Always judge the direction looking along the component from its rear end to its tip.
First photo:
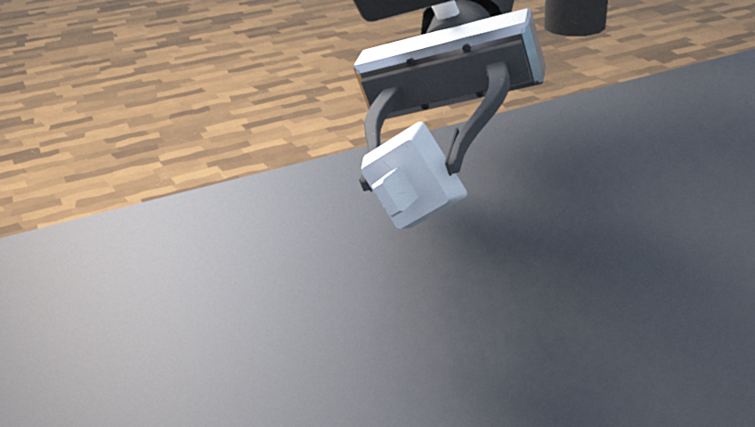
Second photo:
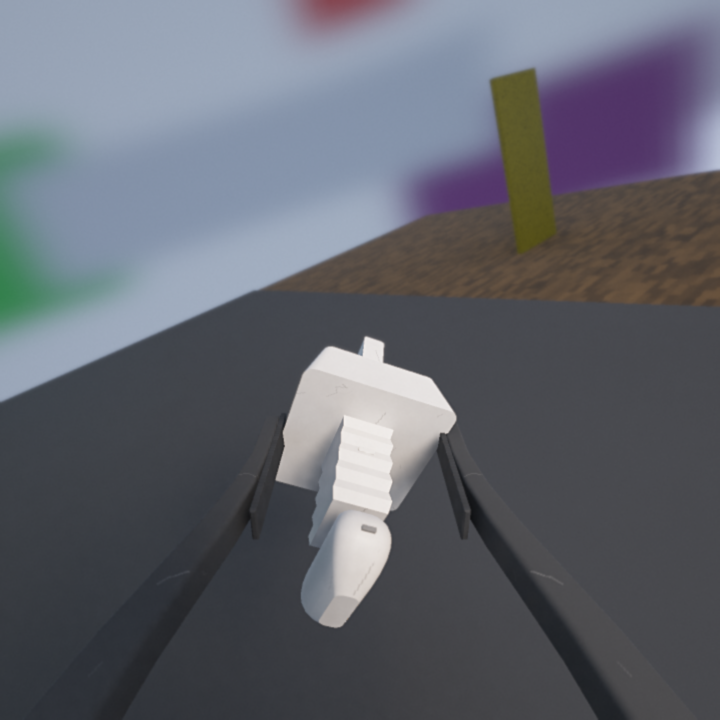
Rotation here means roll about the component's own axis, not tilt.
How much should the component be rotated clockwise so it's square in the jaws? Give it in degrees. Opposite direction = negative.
-19
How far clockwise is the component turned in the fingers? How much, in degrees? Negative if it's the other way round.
+19
